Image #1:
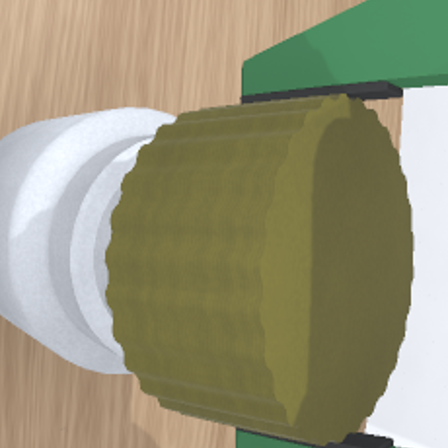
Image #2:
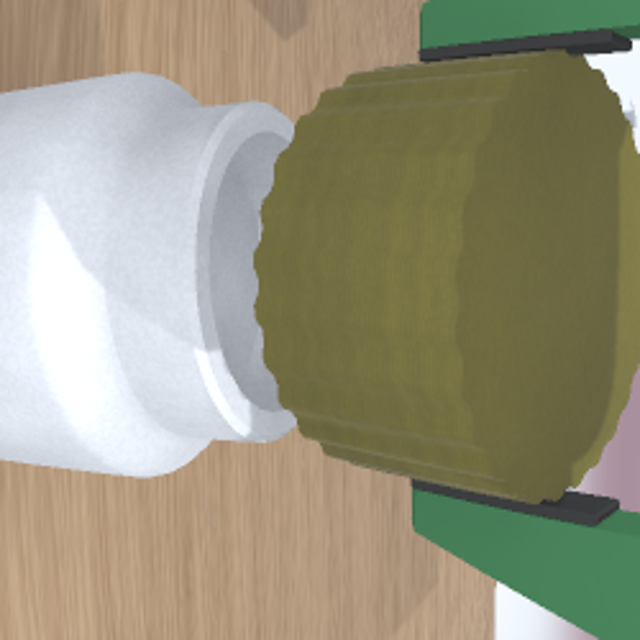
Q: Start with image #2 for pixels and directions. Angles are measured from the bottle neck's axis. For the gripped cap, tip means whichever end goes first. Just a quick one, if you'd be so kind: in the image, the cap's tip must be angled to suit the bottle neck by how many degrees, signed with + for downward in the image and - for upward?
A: +4°
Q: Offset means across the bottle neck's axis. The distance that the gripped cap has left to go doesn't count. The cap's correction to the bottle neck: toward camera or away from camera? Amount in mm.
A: Toward camera, 3.6 mm.
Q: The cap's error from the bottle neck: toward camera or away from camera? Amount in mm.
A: Away from camera, 3.6 mm.
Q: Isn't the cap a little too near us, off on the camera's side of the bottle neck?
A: No
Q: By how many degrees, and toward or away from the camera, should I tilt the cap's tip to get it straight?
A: 19 degrees, toward the camera.
